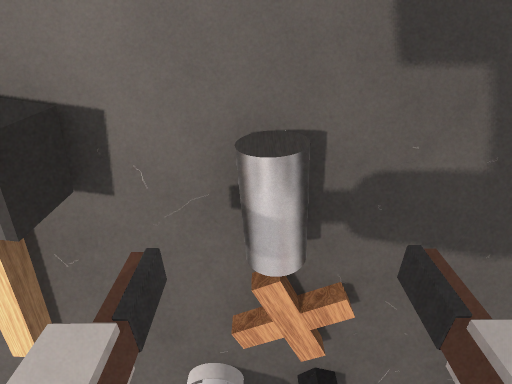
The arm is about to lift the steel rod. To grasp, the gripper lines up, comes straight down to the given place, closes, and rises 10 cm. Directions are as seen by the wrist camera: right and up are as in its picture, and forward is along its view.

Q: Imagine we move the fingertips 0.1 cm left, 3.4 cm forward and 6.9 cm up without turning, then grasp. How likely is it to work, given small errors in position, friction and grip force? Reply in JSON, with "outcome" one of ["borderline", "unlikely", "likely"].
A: {"outcome": "borderline"}

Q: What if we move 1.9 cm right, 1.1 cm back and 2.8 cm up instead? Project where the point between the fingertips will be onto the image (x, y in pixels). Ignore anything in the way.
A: (330, 200)

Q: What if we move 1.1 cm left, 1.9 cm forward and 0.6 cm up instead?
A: (257, 241)

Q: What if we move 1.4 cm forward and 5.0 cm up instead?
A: (279, 154)

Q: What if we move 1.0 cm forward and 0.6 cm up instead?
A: (280, 245)
